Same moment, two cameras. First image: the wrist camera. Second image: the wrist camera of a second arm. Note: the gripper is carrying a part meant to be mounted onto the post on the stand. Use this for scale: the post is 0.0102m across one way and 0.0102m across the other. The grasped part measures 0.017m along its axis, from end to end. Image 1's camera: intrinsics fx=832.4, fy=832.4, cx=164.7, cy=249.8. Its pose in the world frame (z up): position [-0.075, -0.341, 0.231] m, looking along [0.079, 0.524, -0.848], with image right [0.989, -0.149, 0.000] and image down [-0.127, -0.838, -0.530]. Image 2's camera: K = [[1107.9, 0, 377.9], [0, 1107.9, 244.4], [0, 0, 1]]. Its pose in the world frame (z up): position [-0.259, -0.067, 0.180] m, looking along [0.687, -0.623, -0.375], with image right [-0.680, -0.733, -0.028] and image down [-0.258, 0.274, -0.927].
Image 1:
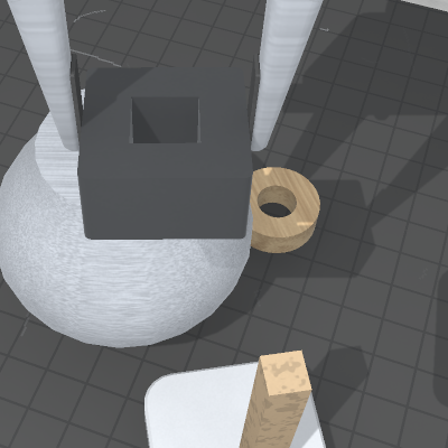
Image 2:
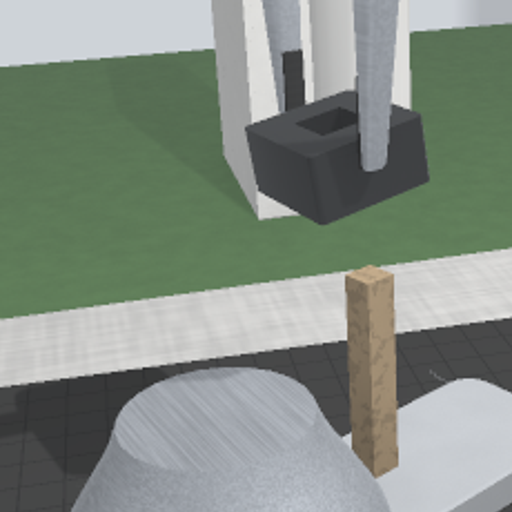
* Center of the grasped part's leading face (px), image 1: [165, 182]
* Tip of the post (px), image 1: [285, 372]
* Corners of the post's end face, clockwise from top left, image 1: [259, 356], [301, 350], [311, 389], [269, 395]
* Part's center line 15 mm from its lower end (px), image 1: [165, 128]
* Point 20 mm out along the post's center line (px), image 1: [296, 335]
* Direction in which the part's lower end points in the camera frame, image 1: [0.00, 0.64, 0.77]
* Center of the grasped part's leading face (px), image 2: [342, 186]
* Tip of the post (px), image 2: [369, 274]
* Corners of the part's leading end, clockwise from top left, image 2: [255, 190], [360, 150], [432, 181], [322, 227]
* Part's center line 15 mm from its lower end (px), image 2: [333, 130]
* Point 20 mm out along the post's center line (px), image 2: [367, 210]
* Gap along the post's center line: 41 mm
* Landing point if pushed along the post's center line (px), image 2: [348, 332]
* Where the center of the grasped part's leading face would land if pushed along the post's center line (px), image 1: [165, 278]
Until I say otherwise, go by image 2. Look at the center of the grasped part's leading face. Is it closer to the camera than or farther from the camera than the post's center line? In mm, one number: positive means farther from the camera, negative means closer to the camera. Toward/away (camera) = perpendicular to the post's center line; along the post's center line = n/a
-38
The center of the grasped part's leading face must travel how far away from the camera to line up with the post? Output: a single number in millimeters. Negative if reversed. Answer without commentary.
38
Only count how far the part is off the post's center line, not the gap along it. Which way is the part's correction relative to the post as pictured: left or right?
Right
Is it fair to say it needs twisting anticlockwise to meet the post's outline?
Yes
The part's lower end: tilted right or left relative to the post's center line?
Right
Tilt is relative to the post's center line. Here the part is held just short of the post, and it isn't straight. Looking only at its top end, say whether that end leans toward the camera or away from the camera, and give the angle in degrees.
Toward the camera, 4°
